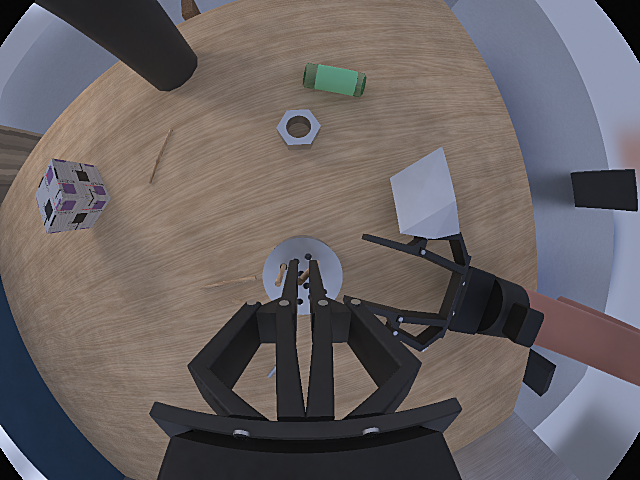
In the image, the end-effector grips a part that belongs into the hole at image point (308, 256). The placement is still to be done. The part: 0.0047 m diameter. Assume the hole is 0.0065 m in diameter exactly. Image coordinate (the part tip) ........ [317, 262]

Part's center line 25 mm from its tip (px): [312, 268]
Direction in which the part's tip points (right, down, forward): [0.17, -0.10, 0.98]
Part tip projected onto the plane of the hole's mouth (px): [316, 260]
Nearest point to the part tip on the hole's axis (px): [308, 259]

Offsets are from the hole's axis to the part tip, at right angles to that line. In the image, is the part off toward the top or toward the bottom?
Bottom

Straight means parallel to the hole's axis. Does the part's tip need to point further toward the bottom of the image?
No

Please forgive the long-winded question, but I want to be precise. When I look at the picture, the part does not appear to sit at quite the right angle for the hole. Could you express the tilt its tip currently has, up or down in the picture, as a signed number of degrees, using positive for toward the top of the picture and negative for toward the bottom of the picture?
-2°

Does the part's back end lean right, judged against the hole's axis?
No

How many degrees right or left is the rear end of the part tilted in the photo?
13° left.
